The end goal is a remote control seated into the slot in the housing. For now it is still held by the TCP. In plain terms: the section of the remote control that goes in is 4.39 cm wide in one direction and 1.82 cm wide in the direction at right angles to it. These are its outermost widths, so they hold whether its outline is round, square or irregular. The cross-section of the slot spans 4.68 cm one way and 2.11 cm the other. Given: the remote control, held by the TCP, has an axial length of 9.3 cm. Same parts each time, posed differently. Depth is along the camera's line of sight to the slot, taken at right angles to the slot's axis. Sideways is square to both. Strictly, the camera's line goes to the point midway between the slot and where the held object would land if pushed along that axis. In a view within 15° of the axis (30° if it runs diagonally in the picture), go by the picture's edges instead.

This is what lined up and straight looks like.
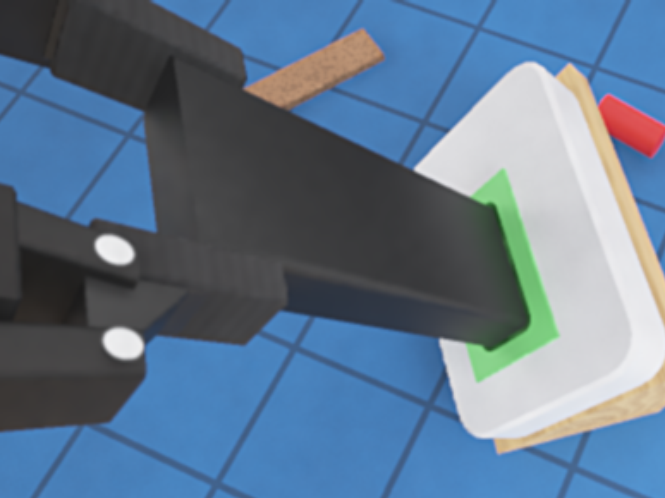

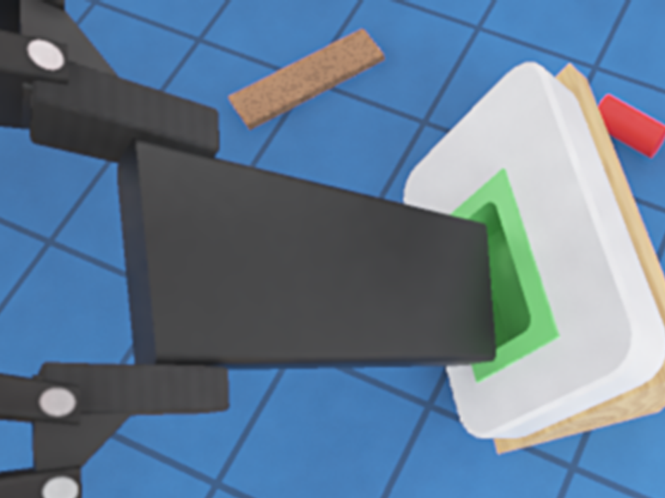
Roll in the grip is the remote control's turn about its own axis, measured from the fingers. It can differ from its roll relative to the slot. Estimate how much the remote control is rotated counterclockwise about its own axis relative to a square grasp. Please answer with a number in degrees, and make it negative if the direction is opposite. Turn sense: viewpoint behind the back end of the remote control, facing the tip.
-0.2
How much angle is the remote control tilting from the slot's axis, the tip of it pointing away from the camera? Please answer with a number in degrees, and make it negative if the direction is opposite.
-1.9
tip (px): x=472, y=296
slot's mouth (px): x=489, y=276
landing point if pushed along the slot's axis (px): x=477, y=298
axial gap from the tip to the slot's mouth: 3 mm

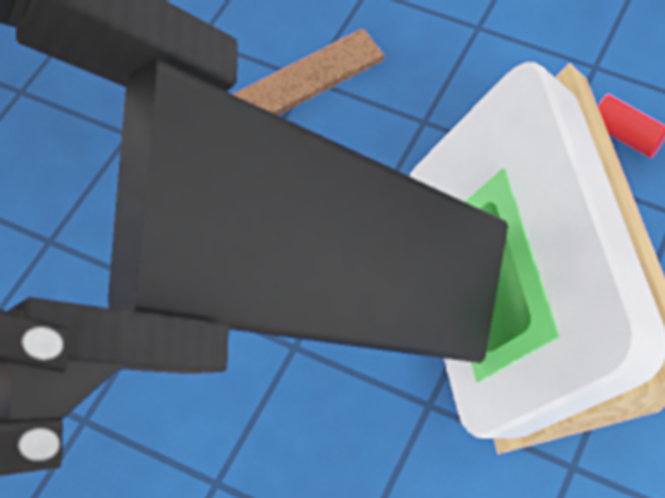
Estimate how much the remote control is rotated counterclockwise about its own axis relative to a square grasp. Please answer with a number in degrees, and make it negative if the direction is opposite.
-10.8
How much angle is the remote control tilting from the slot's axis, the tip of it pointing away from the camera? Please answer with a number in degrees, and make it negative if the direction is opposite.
0.0
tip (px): x=475, y=291
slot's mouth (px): x=489, y=276
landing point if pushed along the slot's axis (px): x=488, y=295
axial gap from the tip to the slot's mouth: 6 mm

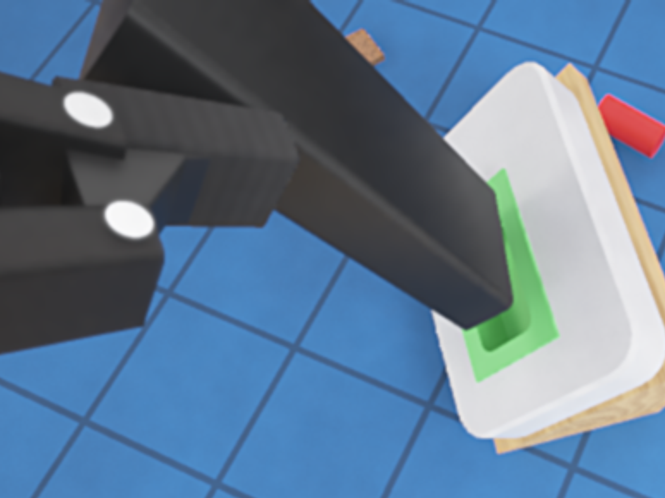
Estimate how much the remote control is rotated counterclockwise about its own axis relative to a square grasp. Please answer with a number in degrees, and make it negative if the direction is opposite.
-3.9
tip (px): x=478, y=257
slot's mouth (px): x=489, y=276
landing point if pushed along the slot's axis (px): x=510, y=269
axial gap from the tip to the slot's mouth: 15 mm

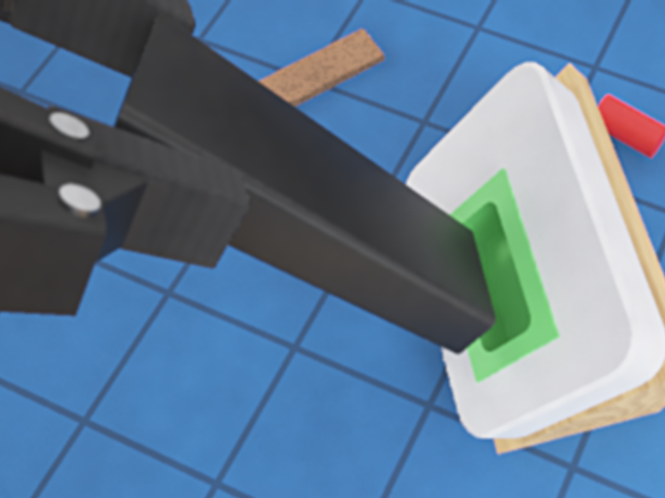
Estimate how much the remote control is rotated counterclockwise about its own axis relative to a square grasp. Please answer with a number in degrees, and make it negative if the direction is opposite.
-0.4
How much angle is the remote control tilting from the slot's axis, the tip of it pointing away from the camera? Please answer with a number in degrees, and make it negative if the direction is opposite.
-10.9
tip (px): x=464, y=289
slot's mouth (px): x=489, y=276
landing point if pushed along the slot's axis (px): x=479, y=294
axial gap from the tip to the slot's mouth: 7 mm
